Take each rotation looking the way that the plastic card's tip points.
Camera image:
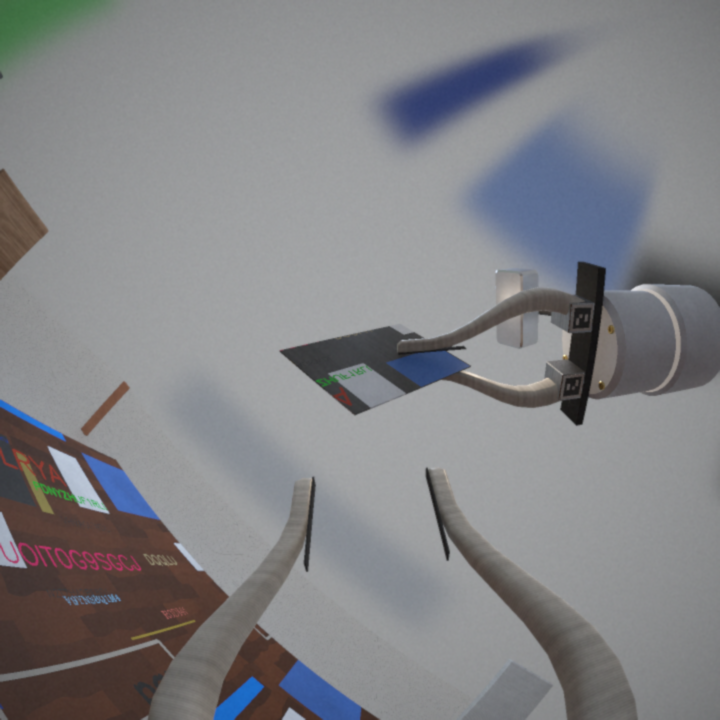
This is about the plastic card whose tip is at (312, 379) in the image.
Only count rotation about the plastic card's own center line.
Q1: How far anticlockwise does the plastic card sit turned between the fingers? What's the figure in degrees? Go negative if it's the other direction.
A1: 15

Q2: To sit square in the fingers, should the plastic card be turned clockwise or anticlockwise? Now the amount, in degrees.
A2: 15° clockwise
